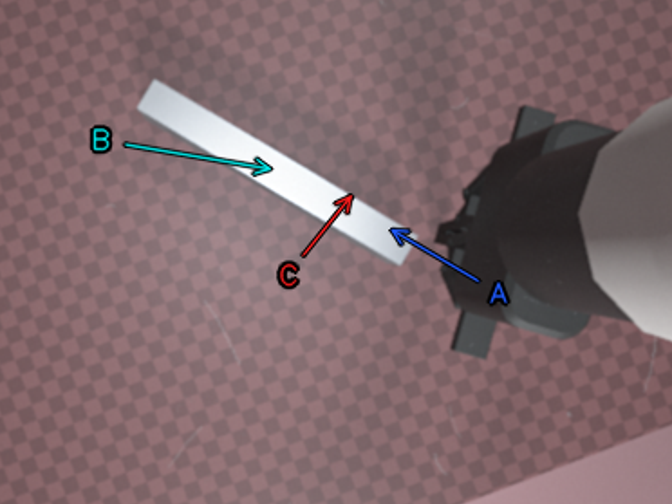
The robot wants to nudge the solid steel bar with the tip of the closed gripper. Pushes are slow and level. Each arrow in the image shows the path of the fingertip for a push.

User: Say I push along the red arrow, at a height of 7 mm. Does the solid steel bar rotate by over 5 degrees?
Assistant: Yes
